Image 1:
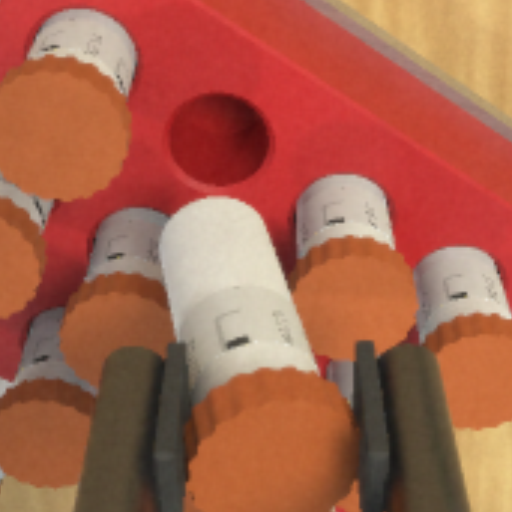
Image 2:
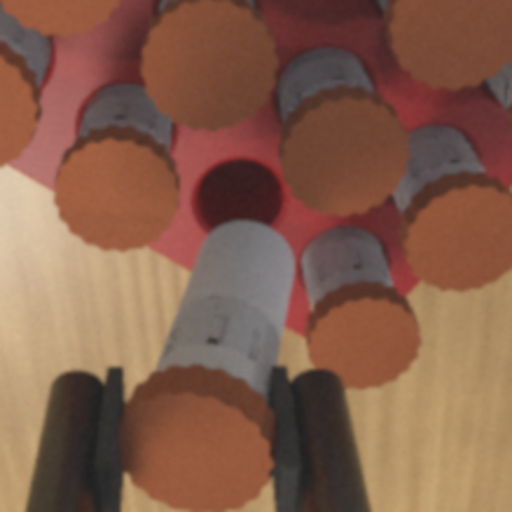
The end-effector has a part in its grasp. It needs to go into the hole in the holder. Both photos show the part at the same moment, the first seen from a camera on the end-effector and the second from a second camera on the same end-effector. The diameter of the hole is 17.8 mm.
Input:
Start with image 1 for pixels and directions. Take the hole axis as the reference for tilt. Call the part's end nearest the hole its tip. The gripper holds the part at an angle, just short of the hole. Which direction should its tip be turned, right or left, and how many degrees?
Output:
Right, 11 degrees
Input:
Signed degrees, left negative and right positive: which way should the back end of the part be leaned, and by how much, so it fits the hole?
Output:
-11°
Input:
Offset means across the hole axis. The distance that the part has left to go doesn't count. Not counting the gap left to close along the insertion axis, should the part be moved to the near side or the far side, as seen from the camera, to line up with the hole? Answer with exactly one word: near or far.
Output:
near
